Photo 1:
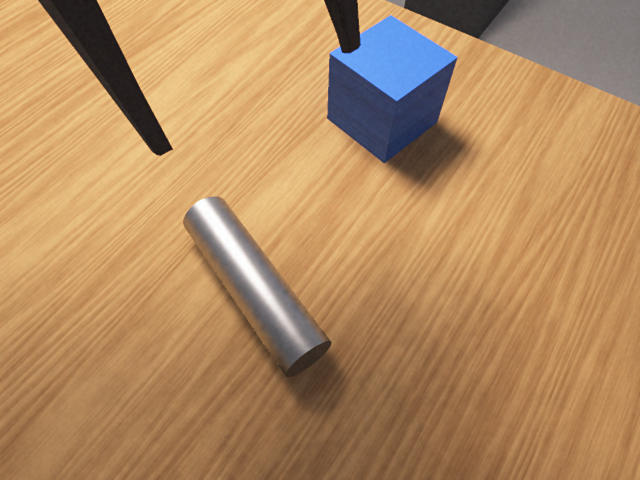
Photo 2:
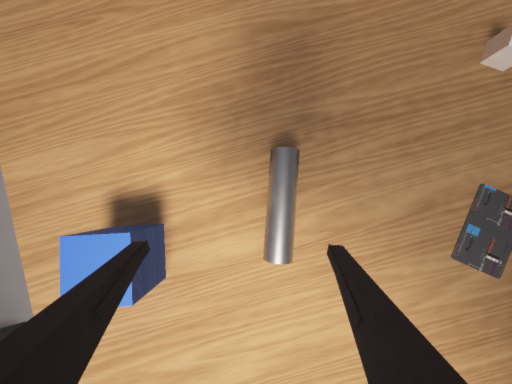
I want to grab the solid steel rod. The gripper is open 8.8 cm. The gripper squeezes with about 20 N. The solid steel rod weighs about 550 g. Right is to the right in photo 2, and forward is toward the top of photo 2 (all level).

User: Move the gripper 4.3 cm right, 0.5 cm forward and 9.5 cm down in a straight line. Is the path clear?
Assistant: Yes
